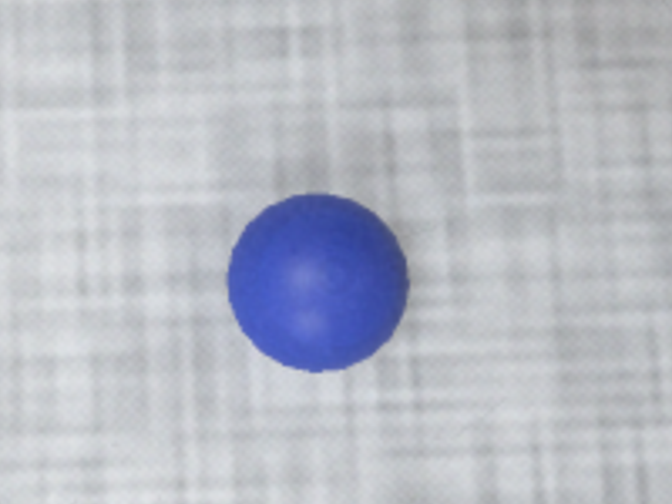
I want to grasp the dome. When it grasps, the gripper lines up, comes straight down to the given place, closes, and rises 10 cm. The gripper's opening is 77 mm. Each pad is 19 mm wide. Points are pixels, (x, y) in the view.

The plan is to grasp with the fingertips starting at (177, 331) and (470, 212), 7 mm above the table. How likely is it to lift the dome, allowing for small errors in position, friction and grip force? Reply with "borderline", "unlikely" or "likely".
likely
